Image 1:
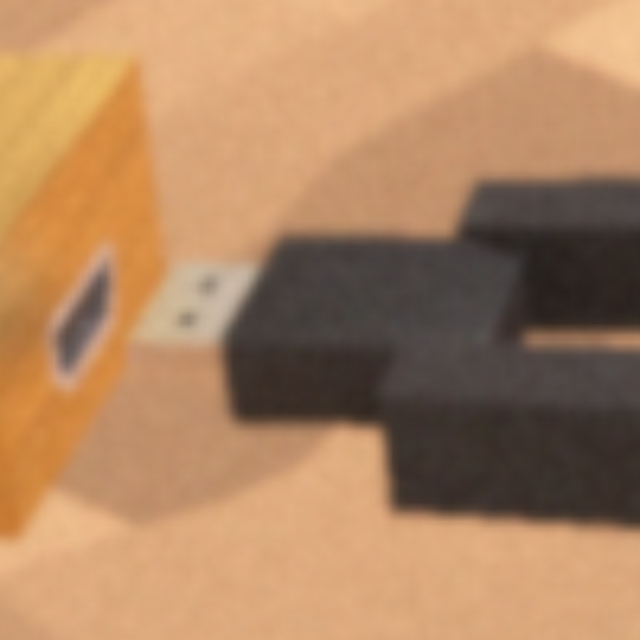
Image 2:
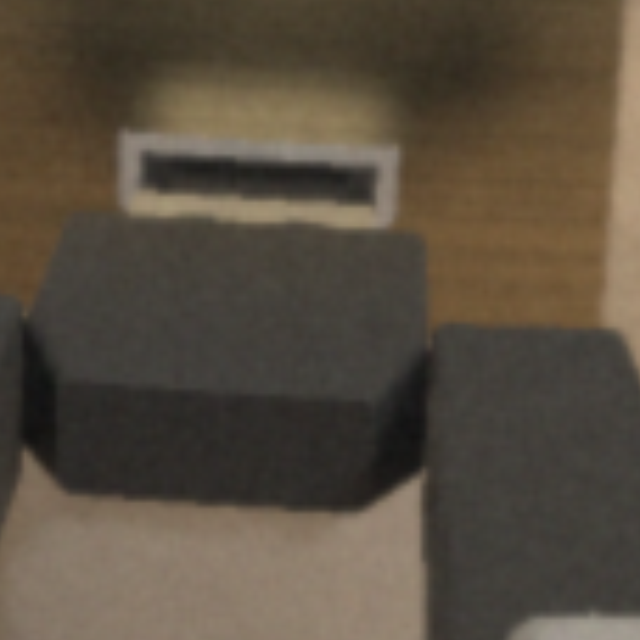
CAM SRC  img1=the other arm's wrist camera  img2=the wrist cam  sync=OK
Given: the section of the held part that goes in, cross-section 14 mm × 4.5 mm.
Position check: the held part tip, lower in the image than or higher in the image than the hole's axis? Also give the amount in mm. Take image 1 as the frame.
0.1 mm lower
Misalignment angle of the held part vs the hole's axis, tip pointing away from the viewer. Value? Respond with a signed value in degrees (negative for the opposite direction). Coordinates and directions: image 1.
0
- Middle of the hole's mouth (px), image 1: (84, 321)
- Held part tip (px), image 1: (153, 324)
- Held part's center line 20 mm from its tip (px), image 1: (379, 328)
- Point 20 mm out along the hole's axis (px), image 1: (308, 325)
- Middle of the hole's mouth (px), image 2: (257, 197)
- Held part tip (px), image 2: (252, 233)
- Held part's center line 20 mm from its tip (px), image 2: (230, 359)
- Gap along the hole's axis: 6.1 mm
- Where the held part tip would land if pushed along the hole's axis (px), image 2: (258, 200)
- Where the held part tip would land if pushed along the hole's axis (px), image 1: (85, 323)
